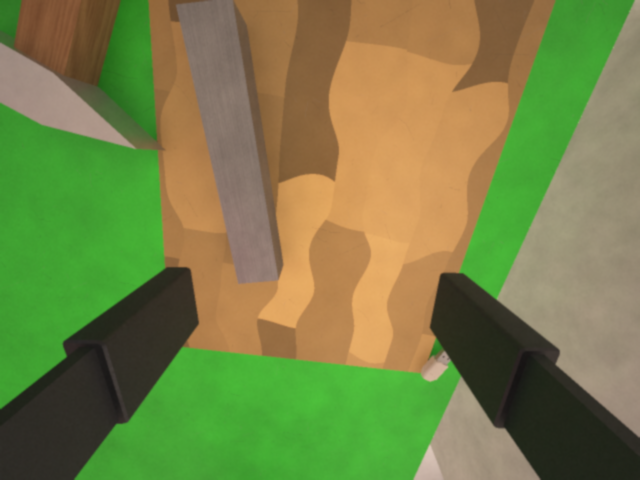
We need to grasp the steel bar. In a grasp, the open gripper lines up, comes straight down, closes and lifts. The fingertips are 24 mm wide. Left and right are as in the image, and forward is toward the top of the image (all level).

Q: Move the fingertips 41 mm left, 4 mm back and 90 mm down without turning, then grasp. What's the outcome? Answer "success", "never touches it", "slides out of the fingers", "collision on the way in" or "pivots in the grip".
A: pivots in the grip

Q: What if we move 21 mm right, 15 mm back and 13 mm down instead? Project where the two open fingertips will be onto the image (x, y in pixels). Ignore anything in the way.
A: (259, 310) and (462, 314)

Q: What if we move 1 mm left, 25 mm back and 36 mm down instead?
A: (229, 301) and (397, 304)

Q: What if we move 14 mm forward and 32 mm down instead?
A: (221, 239) and (410, 243)

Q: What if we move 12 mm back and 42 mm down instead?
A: (233, 276) and (398, 279)
